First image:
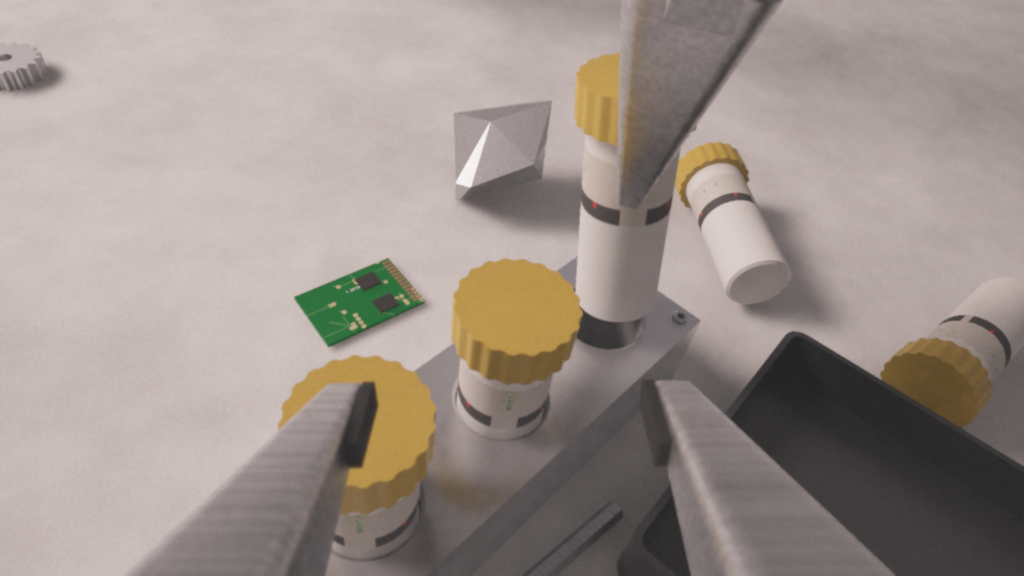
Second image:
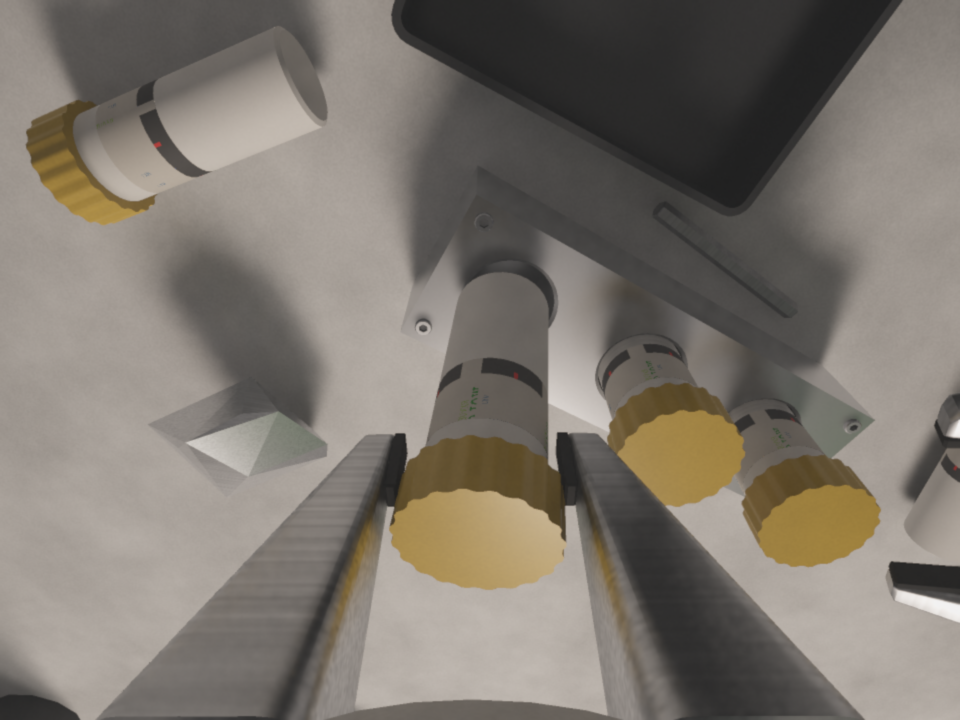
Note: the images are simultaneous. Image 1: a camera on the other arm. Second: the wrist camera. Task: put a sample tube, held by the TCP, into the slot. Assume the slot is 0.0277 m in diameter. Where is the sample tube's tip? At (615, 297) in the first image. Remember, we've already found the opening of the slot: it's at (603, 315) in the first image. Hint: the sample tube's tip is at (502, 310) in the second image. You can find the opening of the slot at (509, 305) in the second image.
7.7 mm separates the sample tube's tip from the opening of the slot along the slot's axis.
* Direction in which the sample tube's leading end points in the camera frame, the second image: [0.09, -0.64, 0.76]
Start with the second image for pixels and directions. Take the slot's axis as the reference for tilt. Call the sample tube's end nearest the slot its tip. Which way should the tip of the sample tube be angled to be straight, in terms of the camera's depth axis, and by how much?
Away from the camera, 8°
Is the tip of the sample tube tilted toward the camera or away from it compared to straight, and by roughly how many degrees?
Toward the camera, 8°
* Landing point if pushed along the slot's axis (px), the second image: (501, 298)
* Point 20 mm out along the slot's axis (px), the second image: (511, 336)
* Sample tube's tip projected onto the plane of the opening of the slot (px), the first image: (610, 312)
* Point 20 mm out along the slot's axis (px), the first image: (616, 274)
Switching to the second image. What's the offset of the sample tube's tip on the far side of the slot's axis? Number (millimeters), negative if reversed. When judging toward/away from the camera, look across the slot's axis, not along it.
-2
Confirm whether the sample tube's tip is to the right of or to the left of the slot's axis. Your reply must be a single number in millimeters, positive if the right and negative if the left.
-2
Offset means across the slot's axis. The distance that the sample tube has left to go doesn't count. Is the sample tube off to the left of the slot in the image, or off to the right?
It's off to the left.
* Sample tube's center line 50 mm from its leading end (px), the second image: (488, 438)
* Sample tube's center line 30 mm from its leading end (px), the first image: (623, 223)
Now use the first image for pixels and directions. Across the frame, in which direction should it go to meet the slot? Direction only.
left
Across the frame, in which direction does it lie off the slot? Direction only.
right
